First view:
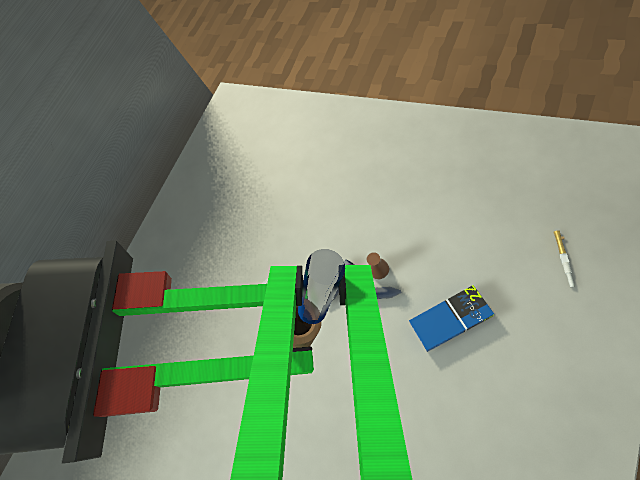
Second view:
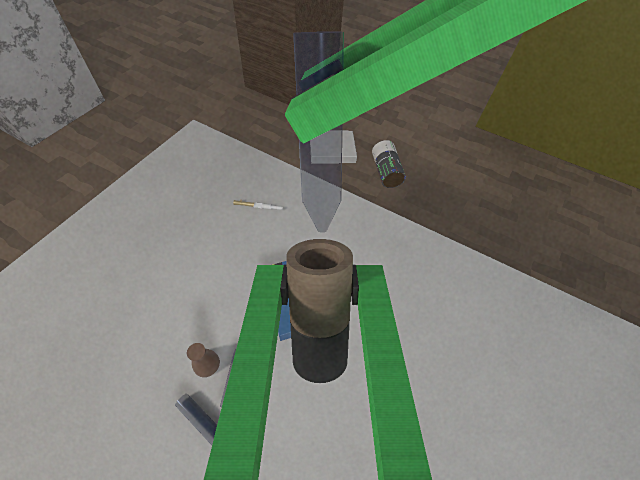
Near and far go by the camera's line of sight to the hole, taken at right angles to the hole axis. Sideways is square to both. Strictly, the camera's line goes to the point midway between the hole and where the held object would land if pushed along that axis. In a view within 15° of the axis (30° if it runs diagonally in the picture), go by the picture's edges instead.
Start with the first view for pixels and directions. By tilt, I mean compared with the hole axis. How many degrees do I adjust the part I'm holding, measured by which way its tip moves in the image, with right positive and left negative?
-2°

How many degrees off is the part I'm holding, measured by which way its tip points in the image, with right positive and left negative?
2°

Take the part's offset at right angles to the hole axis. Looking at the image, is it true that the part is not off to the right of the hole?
No

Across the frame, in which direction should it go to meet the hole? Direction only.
left
